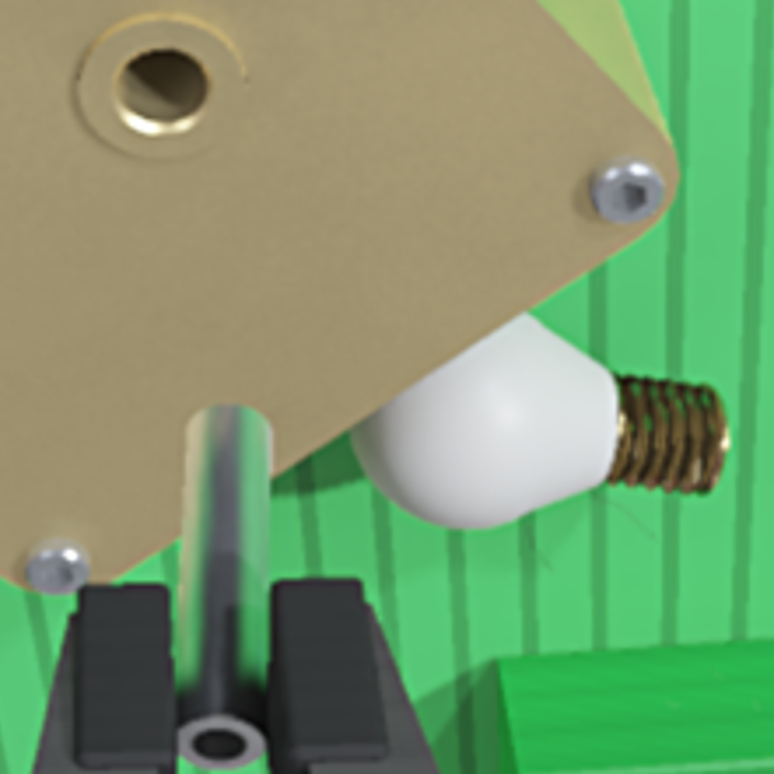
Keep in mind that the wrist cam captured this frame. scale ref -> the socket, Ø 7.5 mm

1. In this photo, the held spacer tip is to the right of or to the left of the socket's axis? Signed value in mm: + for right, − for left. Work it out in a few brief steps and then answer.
Tip at (229, 432), socket at (162, 90)
Gap along the axis ≈ 27.1 mm
Pushed straight in, it lands at (217, 204)
Its miss has a component of 50.9 px right
Scale that way ≈ 12.14 px/mm
Offset = 50.9 / 12.14 = 4.2 mm
So: 4.2
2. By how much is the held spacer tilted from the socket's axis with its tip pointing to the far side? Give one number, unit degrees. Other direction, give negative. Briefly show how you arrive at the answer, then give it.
Tip at (229, 432)
20 mm back along its center line: (221, 671)
If it were straight, that would be at (240, 650)
The difference has a component of 22.2 px to the far side
At about 10.72 px/mm, that's 22.2 / 10.72 = 2.1 mm
Its rear end leans asin(2.1 / 20) = 6° that way, so its tip points to the near side
So: -6
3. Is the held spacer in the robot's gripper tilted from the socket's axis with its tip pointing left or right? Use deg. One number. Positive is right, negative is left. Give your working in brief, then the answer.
Tip at (229, 432)
20 mm back along its center line: (221, 671)
If it were straight, that would be at (240, 650)
The difference has a component of 19.5 px left
At about 15.47 px/mm, that's 19.5 / 15.47 = 1.3 mm
Its rear end leans asin(1.3 / 20) = 4° that way, so its tip points right
So: 4
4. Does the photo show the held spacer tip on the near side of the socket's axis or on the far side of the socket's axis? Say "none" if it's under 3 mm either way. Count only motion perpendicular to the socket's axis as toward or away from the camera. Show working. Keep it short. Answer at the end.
Tip at (229, 432), socket at (162, 90)
Gap along the axis ≈ 27.1 mm
Pushed straight in, it lands at (217, 204)
Its miss has a component of 116.0 px to the far side
Scale that way ≈ 9.91 px/mm
Offset = 116.0 / 9.91 = 11.7 mm
So: far side
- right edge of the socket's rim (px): (208, 88)
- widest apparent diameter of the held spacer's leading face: 83 px
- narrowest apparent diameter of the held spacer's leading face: 55 px
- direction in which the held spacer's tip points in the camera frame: [0.04, -0.59, 0.81]
